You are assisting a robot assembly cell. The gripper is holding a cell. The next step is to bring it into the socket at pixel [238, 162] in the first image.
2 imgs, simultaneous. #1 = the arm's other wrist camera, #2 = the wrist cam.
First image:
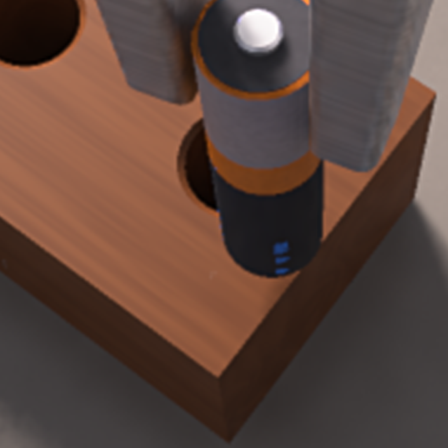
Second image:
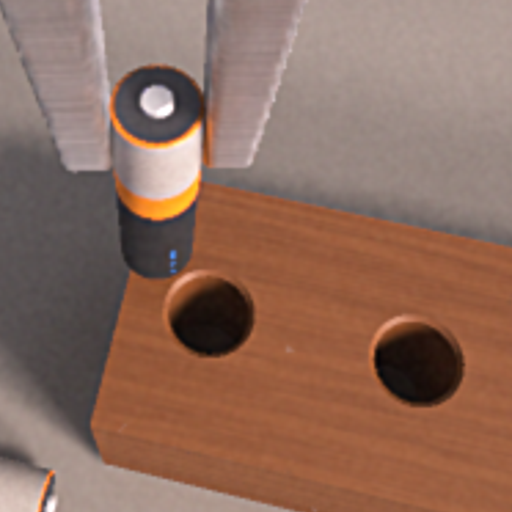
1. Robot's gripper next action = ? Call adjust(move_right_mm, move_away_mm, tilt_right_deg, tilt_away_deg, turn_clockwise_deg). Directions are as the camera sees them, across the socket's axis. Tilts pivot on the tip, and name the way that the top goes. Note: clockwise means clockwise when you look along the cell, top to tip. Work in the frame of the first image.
adjust(-3.2, 10.6, 1, 0, 0)
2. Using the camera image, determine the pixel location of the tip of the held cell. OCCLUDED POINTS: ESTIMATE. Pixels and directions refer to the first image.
[272, 230]
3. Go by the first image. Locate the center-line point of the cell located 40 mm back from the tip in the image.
[260, 59]
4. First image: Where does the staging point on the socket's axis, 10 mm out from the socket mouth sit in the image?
[235, 125]
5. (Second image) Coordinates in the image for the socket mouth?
[208, 312]
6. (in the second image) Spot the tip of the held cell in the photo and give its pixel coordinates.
[156, 246]
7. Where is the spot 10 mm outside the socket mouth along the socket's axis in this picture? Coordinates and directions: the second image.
[211, 292]
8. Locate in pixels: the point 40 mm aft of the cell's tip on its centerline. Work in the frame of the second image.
[157, 121]
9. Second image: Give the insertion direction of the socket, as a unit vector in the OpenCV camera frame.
[0.03, 0.43, 0.90]
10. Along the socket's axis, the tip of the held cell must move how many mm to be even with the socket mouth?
6.6 mm
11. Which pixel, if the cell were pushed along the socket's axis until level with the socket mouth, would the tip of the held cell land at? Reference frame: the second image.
[157, 261]
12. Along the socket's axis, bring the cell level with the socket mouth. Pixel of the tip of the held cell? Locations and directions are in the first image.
[273, 251]
